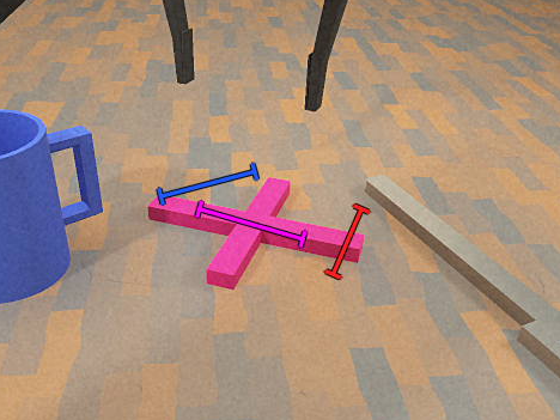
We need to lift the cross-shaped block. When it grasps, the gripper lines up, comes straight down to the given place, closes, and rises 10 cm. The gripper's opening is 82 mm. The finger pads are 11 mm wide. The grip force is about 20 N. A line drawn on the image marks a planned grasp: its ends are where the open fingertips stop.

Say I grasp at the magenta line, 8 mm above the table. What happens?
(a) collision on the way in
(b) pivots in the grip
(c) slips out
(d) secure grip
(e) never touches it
a
